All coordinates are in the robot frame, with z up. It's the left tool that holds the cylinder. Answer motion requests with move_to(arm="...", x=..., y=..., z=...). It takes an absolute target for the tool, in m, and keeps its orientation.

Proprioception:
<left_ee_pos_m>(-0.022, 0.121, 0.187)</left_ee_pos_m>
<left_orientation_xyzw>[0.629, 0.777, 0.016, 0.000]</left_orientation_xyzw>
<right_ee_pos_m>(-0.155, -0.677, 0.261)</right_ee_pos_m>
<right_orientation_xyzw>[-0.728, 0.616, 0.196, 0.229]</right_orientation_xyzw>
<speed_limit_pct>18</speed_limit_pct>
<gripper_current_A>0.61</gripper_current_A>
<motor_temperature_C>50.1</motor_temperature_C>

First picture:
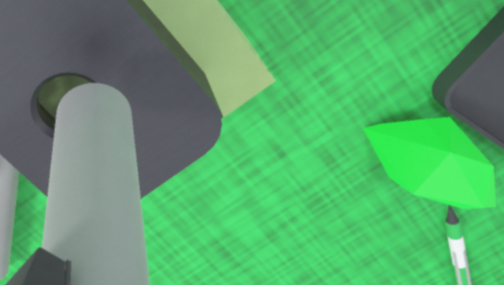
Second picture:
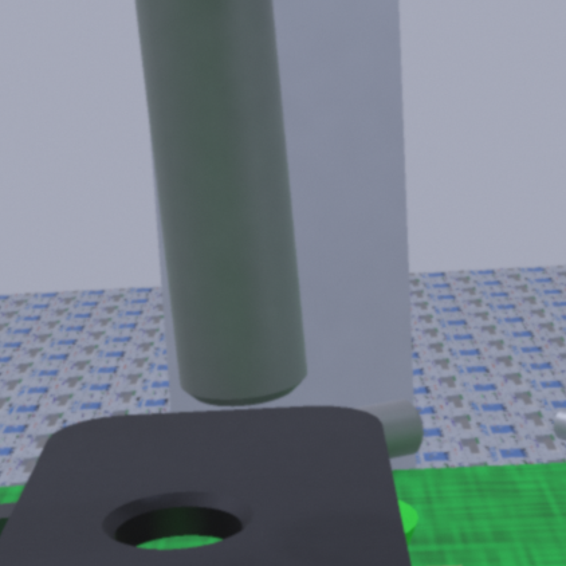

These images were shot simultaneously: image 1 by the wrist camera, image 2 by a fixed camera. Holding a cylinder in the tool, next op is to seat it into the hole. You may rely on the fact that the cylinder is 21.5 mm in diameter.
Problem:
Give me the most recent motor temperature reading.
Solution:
50.1 C

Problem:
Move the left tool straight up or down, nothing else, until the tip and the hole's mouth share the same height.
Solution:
move_to(arm="left", x=-0.022, y=0.121, z=0.165)

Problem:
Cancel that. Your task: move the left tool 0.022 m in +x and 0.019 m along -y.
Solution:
move_to(arm="left", x=0.000, y=0.102, z=0.187)
